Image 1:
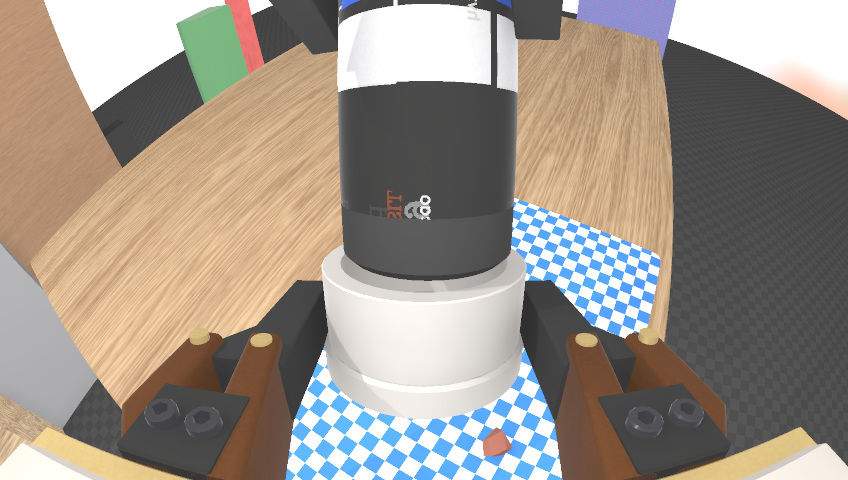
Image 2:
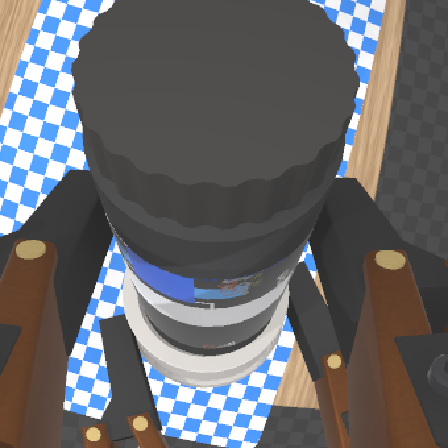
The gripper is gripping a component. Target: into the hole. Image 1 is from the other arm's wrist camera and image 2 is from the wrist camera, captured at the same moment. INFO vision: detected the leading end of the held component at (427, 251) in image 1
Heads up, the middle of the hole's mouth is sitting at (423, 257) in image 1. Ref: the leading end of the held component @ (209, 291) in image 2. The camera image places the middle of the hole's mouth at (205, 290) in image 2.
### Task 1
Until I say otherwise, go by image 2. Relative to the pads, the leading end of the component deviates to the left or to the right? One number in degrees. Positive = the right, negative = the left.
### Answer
0
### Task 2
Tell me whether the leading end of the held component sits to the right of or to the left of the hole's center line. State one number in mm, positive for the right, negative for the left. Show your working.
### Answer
Leading end at (209, 291), hole at (205, 290)
Gap along the axis ≈ 2.1 mm
Pushed straight in, it lands at (209, 292)
Its miss has a component of 3.8 px to the right
Scale that way ≈ 3.14 px/mm
Offset = 3.8 / 3.14 = 1.2 mm
Final answer: +1.2
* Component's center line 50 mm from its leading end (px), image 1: (427, 52)
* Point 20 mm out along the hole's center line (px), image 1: (423, 181)
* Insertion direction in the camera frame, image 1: [0.00, 0.96, 0.29]
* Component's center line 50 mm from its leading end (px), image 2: (211, 225)
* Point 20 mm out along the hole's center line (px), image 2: (205, 269)
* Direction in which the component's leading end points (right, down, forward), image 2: [-0.02, 0.58, 0.82]
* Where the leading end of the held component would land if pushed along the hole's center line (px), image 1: (427, 259)
